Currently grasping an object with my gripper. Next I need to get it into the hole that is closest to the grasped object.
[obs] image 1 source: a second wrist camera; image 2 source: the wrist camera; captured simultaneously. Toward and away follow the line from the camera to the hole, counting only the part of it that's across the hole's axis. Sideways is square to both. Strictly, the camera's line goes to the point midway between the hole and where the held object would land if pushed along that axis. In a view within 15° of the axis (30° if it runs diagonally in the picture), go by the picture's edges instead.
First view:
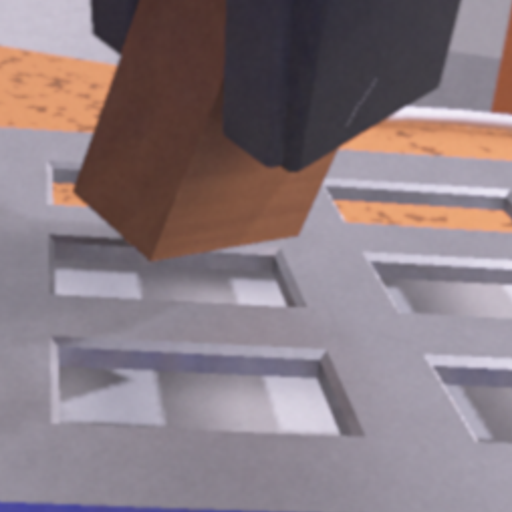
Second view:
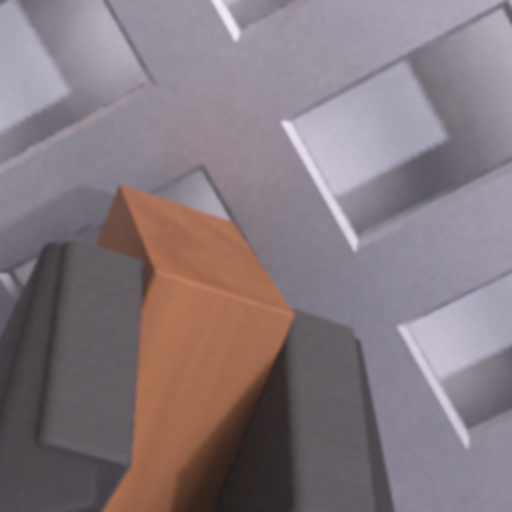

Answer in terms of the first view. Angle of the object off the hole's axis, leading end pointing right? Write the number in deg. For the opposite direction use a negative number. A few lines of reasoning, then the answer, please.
Leading end at (188, 216)
10 mm back along its center line: (219, 140)
If it were straight, that would be at (197, 132)
The difference has a component of 22.1 px right
At about 9.07 px/mm, that's 22.1 / 9.07 = 2.4 mm
Its tail end leans asin(2.4 / 10) = 14° that way, so its leading end points left
Final answer: -14

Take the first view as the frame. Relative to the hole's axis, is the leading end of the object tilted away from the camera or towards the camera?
Away

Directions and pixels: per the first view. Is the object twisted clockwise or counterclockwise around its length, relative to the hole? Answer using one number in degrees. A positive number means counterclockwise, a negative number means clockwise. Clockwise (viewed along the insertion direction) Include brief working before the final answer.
Across its leading end, its midline runs from (150, 184) to (228, 249)
Matched to the hole, that would run from (183, 188) to (192, 246)
So it's rolled about 39° counterclockwise
Final answer: 39

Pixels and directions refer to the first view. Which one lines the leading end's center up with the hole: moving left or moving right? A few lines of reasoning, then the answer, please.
Leading end at (188, 216), hole at (172, 269)
Gap along the axis ≈ 6.9 mm
Pushed straight in, it lands at (182, 271)
Its miss has a component of 10.1 px right
Scale that way ≈ 8.67 px/mm
Offset = 10.1 / 8.67 = 1.2 mm
Final answer: Left

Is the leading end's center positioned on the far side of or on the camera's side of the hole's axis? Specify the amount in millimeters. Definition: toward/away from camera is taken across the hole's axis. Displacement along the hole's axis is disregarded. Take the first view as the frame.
Camera's side, 0.4 mm
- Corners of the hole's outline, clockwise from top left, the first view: (54, 236), (275, 249), (299, 304), (56, 291)
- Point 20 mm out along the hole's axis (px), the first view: (190, 103)
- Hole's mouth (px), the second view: (136, 282)
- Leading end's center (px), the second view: (137, 301)
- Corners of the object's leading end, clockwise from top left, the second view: (119, 183), (232, 221), (155, 413), (43, 381)
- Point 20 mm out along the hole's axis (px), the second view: (107, 344)
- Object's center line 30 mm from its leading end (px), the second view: (177, 413)
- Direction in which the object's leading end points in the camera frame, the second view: [-0.18, -0.23, 0.96]
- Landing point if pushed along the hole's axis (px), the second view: (146, 281)

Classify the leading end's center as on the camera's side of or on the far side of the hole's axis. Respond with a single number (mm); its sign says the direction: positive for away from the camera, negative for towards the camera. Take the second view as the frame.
-0.6
